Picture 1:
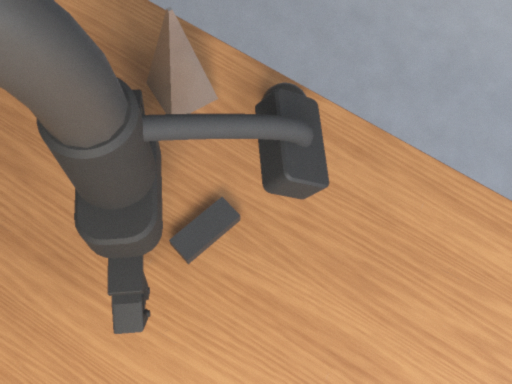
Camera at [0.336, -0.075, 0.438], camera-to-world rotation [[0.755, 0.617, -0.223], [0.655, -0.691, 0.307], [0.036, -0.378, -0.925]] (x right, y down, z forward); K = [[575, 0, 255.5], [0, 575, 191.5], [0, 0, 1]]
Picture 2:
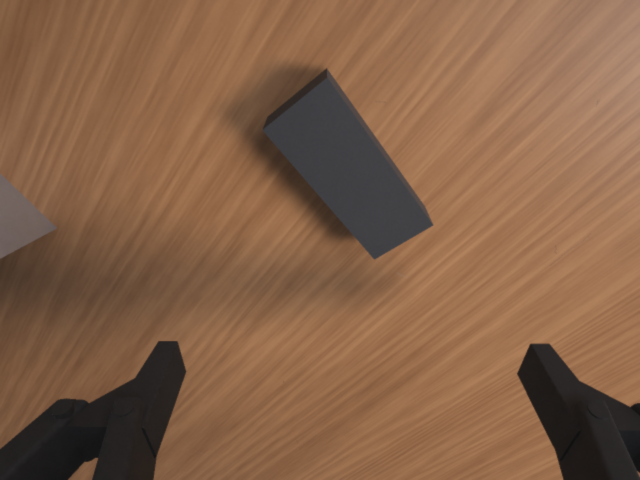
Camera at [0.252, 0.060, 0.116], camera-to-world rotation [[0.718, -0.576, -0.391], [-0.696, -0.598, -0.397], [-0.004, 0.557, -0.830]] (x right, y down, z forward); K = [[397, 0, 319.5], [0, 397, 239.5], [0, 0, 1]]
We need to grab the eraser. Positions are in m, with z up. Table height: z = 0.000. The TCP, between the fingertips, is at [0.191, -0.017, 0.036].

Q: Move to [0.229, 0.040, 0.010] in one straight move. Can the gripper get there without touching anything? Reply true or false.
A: true

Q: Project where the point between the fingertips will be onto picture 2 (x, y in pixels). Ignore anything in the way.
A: [312, 109]

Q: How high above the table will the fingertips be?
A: 0.010 m
